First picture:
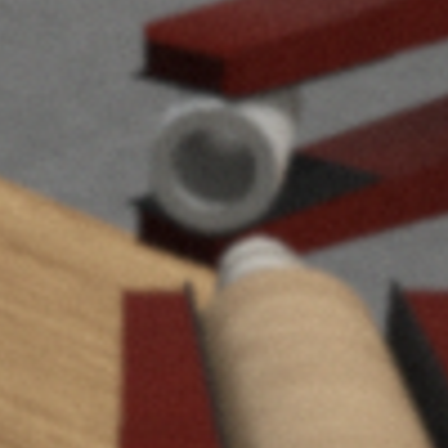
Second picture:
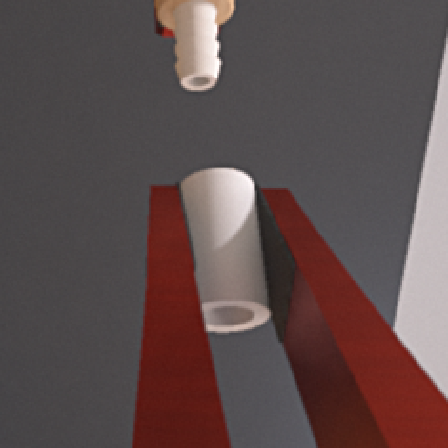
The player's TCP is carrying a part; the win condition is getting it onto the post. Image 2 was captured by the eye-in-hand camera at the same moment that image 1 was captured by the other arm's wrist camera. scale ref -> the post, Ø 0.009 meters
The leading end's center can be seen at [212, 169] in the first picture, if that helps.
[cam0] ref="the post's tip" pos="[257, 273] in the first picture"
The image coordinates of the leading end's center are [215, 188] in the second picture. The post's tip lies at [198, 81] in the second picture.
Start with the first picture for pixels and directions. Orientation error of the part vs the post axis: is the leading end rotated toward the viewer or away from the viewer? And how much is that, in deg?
Toward, 5.7°
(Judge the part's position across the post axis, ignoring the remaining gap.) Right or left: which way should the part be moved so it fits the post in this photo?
right
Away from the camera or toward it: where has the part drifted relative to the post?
Toward it
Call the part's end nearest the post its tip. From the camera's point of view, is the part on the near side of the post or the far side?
The near side.
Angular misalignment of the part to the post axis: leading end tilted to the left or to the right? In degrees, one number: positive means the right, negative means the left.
-12.6
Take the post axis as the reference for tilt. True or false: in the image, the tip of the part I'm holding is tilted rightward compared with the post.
False
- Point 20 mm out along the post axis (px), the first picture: [233, 197]
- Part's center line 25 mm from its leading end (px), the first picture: [241, 105]
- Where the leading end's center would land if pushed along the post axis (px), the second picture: [209, 86]
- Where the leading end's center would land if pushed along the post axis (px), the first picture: [235, 250]
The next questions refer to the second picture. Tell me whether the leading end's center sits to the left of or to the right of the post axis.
Right
